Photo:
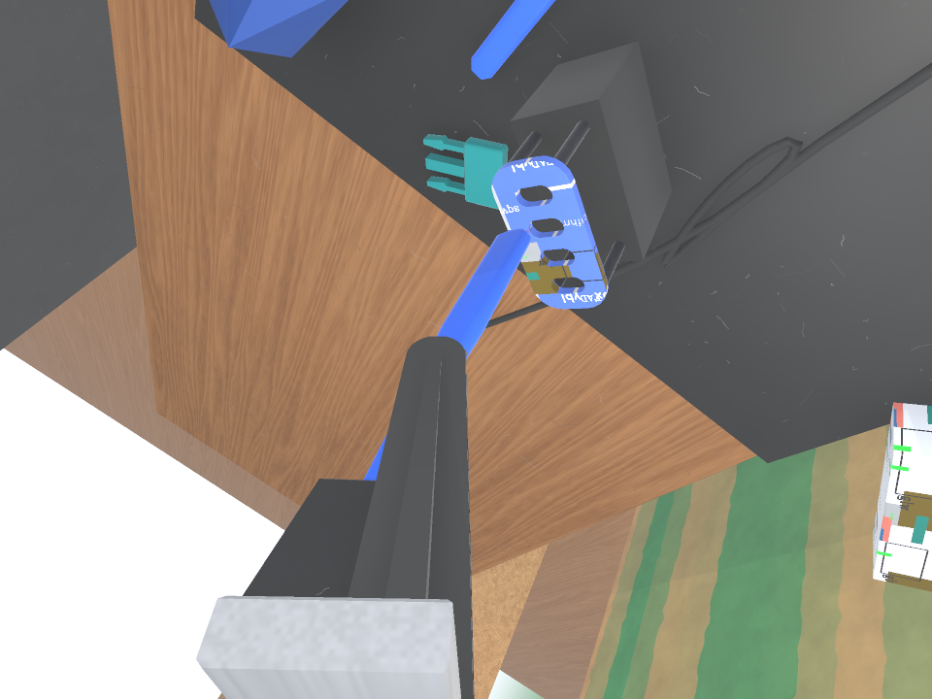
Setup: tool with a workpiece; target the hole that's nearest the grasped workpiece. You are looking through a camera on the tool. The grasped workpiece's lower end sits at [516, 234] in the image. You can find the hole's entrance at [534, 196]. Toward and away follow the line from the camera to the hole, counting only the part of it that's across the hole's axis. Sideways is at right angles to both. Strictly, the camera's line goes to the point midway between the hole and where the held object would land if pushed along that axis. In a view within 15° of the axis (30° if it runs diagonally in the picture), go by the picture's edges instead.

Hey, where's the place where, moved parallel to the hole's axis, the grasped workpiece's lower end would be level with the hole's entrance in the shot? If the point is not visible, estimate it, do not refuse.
[534, 206]
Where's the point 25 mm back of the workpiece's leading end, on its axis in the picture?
[493, 273]
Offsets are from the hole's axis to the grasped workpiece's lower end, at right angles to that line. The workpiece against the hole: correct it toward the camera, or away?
toward the camera
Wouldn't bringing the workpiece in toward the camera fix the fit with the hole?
Yes
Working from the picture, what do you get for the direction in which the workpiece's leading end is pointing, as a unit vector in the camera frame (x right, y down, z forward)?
[0.34, -0.62, 0.70]
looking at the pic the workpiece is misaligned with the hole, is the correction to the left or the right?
to the left
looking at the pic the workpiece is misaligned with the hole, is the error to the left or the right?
to the right
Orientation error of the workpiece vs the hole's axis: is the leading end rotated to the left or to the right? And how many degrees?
left, 2 degrees
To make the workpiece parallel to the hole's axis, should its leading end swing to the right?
yes
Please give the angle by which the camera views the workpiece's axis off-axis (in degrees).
34 degrees
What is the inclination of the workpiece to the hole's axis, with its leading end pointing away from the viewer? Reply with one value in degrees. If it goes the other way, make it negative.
8
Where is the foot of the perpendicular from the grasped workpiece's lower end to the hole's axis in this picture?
[515, 224]
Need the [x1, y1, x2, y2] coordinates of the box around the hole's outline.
[516, 185, 552, 206]
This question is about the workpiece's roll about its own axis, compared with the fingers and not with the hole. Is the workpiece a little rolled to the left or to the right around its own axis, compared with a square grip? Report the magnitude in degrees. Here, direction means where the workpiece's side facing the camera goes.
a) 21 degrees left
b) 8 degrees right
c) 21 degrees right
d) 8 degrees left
a
